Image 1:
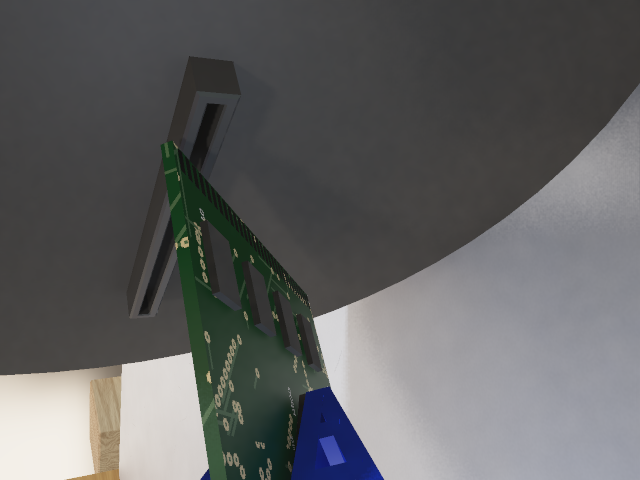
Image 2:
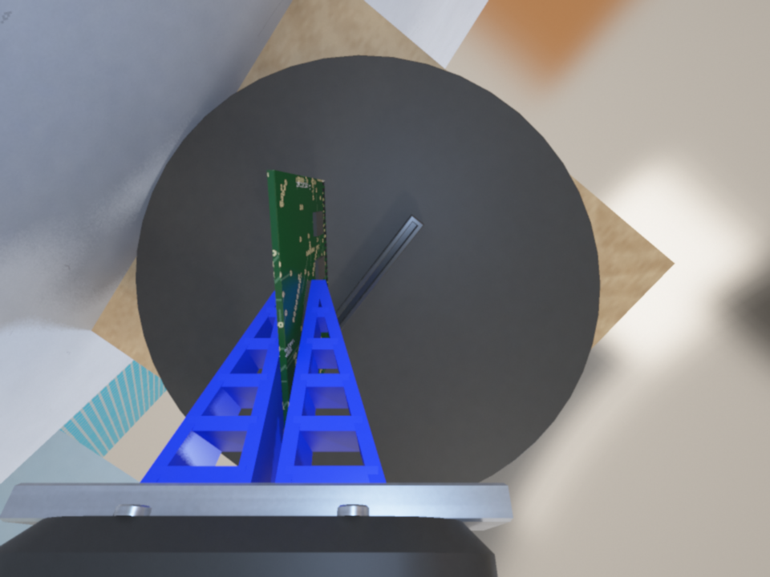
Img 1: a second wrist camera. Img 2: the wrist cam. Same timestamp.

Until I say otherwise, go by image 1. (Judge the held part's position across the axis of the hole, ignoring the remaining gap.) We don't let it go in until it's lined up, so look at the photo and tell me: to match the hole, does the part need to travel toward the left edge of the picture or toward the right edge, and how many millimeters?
Toward the left edge, 13.6 mm

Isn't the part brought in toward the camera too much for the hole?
No

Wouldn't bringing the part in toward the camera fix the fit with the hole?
Yes

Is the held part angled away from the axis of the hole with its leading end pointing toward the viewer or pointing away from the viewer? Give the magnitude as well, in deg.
0°

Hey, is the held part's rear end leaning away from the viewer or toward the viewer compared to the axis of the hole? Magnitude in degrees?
0°

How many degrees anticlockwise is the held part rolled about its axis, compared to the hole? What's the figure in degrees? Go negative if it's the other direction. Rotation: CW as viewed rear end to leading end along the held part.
+38

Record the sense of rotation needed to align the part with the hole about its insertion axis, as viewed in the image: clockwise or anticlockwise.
clockwise
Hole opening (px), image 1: (170, 237)
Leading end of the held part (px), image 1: (254, 240)
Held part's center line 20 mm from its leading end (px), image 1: (278, 348)
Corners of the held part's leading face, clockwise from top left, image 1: (164, 148), (176, 143), (305, 292), (298, 295)
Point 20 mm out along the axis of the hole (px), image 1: (188, 353)
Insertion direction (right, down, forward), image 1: [-0.25, -0.86, 0.44]
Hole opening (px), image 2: (359, 295)
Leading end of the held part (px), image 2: (325, 273)
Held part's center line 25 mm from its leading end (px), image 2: (309, 290)
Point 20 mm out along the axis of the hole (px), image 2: (352, 310)
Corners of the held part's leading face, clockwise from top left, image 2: (319, 183), (324, 183), (330, 354), (326, 354)
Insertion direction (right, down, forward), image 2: [0.05, -0.22, 0.97]
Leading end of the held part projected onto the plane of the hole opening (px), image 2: (326, 273)
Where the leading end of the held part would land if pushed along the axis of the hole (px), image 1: (252, 233)
